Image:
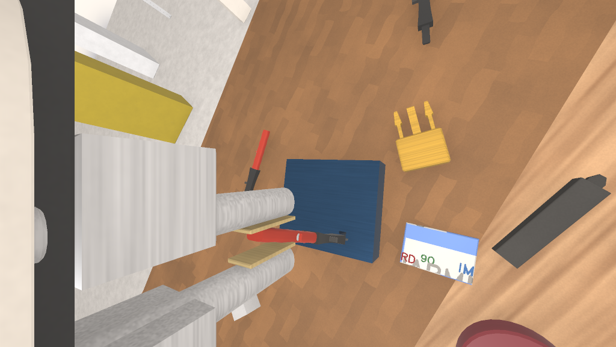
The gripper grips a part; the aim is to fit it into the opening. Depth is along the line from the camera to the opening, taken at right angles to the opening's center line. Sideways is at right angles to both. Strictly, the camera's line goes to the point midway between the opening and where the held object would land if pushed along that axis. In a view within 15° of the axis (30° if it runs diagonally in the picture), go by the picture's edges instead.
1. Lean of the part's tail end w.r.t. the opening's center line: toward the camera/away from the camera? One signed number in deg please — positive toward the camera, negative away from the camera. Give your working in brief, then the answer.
Tip at [344, 239]
50 mm back along its center line: [311, 237]
If it were straight, that would be at [308, 254]
The difference has a component of 7.6 px toward the camera
At about 1.78 px/mm, that's 7.6 / 1.78 = 4.3 mm
Its tail end leans asin(4.3 / 50) = 5° that way, so its tip points away from the camera
Answer: 5
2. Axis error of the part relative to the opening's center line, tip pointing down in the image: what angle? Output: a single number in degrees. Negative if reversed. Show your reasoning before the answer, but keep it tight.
Tip at [344, 239]
50 mm back along its center line: [311, 237]
If it were straight, that would be at [308, 254]
The difference has a component of 15.0 px up in the image
At about 2.16 px/mm, that's 15.0 / 2.16 = 6.9 mm
Its tail end leans asin(6.9 / 50) = 8° that way, so its tip points down in the image
Answer: 8
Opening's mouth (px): [342, 233]
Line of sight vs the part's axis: 19°
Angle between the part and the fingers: 16°
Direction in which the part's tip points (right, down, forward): [0.47, 0.27, 0.84]
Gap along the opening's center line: 1.0 mm
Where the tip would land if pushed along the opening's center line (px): [345, 239]
